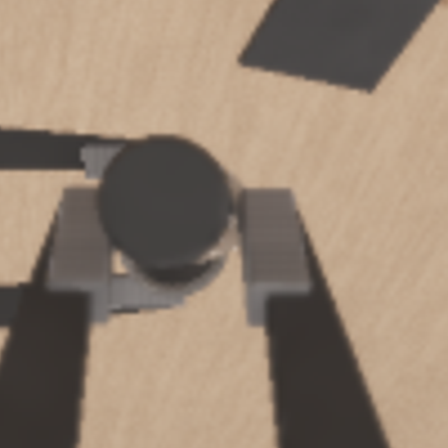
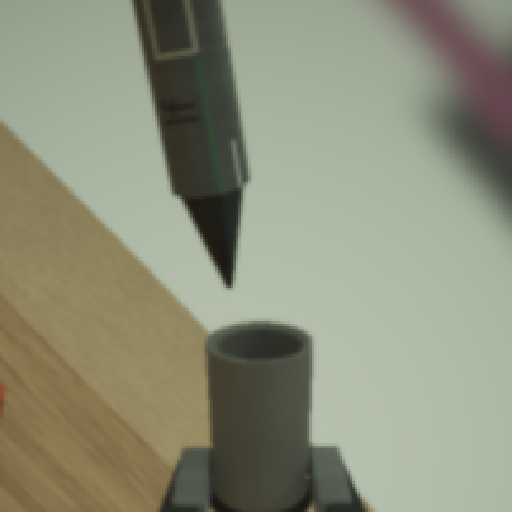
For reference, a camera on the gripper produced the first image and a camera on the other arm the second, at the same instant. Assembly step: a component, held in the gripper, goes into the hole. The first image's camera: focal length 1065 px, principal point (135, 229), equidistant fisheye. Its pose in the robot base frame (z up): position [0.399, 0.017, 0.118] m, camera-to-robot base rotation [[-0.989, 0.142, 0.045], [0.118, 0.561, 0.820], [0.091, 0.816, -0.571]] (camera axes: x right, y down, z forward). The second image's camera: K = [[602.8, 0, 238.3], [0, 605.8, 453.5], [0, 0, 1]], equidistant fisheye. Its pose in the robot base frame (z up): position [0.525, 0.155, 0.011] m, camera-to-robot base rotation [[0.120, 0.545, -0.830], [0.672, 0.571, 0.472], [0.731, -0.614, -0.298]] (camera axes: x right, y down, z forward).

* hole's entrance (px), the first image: (173, 242)
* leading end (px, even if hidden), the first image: (217, 215)
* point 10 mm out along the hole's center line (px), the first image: (174, 248)
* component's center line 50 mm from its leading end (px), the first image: (191, 208)
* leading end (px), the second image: (229, 287)
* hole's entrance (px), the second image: (259, 340)
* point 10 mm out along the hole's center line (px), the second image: (258, 298)
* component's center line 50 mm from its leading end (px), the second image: (189, 70)
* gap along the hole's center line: 10 mm
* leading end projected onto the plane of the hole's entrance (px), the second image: (230, 326)
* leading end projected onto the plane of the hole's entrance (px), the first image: (214, 211)
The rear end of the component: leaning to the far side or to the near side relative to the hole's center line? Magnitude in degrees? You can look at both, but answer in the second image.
near side, 7°
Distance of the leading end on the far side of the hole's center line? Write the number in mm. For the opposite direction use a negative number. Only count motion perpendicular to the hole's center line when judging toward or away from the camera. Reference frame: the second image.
9
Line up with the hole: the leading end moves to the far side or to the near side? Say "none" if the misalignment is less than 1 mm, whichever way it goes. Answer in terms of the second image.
near side
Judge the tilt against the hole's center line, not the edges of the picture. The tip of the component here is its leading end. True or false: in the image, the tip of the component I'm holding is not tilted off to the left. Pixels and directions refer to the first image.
True
